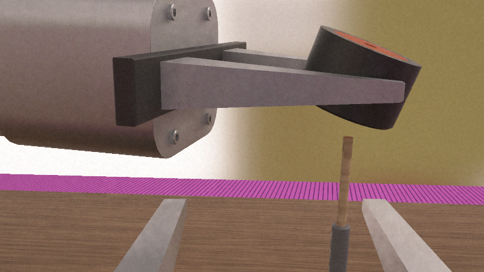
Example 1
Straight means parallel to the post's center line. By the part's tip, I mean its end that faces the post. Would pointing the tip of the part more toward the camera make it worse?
No

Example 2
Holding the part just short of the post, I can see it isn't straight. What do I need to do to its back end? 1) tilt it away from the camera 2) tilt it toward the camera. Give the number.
1

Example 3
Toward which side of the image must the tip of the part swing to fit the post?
Right

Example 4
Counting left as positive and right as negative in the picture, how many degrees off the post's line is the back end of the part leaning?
-19°

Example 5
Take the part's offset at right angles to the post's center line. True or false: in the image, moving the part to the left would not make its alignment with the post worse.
False
